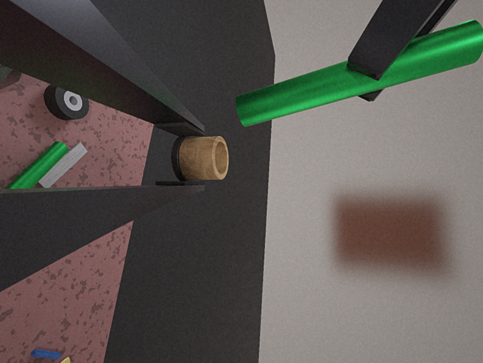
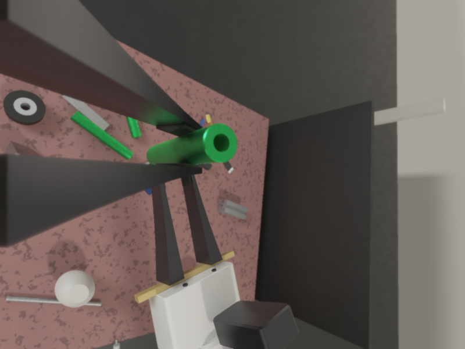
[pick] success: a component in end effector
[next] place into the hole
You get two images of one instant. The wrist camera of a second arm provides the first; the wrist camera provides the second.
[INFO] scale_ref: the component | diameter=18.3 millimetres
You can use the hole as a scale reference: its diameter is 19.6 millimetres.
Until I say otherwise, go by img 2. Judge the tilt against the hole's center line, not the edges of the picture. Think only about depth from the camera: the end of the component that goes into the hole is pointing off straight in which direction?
Away from the camera
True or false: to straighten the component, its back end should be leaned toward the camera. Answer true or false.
false
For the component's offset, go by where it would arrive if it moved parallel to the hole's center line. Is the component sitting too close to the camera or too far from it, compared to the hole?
Too close
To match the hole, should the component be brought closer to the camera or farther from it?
Farther
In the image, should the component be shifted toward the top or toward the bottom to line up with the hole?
Toward the bottom
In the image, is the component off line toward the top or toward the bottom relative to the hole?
Toward the top
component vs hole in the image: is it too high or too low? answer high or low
high
